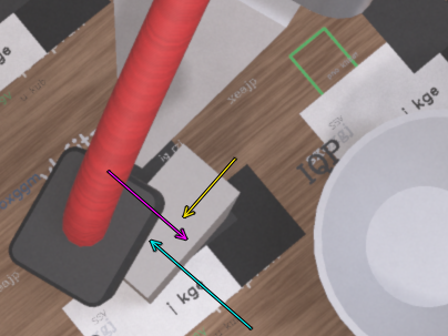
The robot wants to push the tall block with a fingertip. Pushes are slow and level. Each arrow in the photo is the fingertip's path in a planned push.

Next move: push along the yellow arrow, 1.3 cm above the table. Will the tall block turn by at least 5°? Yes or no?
No
